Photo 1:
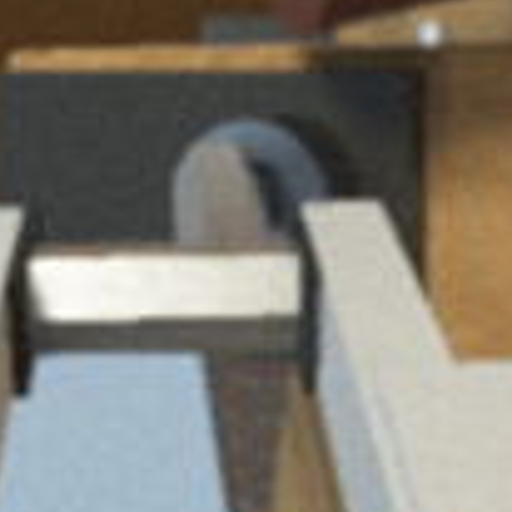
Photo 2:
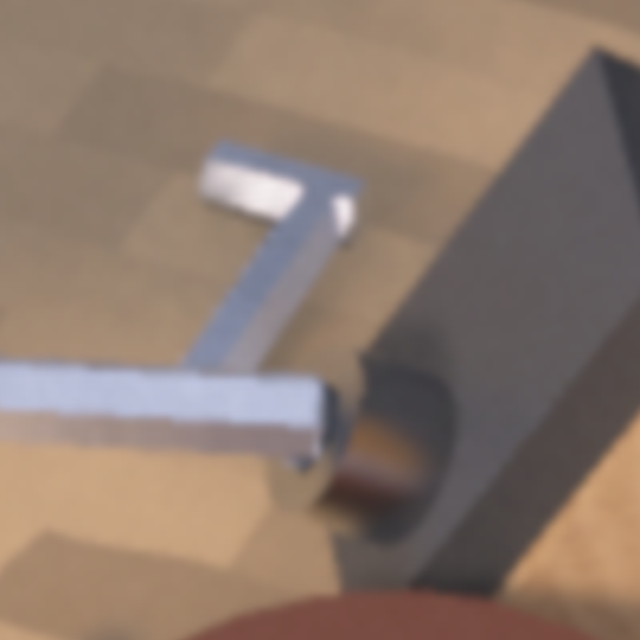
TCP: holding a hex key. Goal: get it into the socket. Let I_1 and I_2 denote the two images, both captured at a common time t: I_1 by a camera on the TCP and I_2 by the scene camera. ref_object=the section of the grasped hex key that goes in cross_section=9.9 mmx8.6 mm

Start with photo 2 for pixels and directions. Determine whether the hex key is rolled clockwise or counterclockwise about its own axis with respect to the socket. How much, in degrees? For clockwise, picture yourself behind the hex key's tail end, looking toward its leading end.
clockwise, 1 degree
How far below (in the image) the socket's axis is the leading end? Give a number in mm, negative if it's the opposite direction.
-1.3
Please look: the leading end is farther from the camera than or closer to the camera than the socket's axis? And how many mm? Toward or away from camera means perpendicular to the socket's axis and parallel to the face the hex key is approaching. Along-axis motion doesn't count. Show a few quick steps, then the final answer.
Photo 2: leading end at (319, 416), socket at (312, 427)
Photo 1: leading end at (213, 176), socket at (249, 202)
Let g be the gap along the axis, d the offset away from photo 2's camera, and s the offset downward in photo 2
s ≈ -1.3 mm
In photo 2 it looks -0.3 mm out along the axis: 0.9 g + 0.43 d = -0.3
In photo 1 it looks -4.4 mm across the axis (down is positive): 0.96 d - 0.26 s = -4.4
Solving: g = 2.0 mm, d = -4.9 mm
Final answer: closer, 4.9 mm
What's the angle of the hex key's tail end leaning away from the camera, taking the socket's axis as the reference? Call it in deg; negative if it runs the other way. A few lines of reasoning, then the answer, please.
If it were straight, the hex key would be seen about 65° from end-on
It's seen about 85° from end-on
Its tail end leans 85 - 65 = 20° farther from the camera, so its leading end points closer to the camera
Final answer: 20
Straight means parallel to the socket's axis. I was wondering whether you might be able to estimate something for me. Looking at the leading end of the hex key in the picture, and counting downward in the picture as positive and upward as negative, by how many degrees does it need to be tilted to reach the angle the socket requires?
+17°
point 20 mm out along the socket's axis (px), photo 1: (181, 225)
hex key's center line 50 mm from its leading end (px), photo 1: (236, 296)
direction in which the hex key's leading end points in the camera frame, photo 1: [0.01, -0.22, 0.98]
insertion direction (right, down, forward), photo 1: [0.44, -0.12, 0.89]
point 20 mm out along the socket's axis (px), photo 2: (158, 369)
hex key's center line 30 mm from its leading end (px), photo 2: (48, 401)
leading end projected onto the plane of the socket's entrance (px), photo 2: (334, 422)
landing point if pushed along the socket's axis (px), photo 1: (219, 174)
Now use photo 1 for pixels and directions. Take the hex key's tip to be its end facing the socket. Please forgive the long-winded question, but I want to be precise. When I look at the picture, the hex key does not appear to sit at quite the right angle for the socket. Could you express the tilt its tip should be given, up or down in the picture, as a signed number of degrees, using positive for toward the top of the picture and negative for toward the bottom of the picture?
-13°
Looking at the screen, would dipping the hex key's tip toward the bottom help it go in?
Yes
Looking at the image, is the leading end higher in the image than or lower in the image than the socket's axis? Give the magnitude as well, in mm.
higher, 4.3 mm
